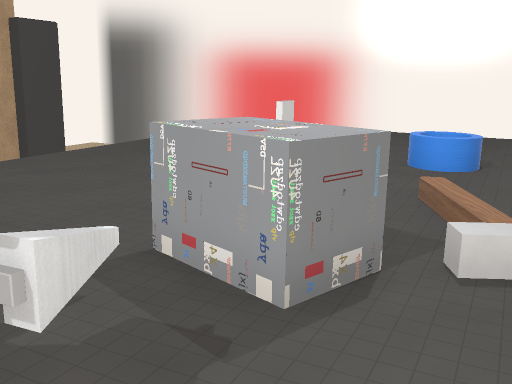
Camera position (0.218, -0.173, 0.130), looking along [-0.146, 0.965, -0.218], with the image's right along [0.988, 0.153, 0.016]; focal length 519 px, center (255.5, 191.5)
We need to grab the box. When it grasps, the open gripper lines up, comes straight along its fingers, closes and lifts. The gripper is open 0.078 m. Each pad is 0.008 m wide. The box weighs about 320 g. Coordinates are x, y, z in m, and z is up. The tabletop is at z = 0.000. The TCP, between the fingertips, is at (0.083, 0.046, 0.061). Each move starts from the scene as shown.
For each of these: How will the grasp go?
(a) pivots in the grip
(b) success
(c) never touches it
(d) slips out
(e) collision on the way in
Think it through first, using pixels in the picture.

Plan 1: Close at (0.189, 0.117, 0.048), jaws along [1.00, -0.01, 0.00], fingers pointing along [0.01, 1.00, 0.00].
Open fingertips: (217, 217) and (350, 225)
Their height above the table: 0.048 m
Way in: clear.
The fingers overlap it by 0.015 m from their tips.
They meet a corner or a slope.
That's too steep for friction to hold.
Answer: d

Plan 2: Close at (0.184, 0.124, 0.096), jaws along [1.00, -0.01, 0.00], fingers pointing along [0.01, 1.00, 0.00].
Open fingertips: (211, 134) and (346, 139)
Their height above the table: 0.096 m
Way in: clear.
The fingers overlap it by 0.022 m from their tips.
They meet a corner or a slope.
That's too steep for friction to hold.
Answer: d
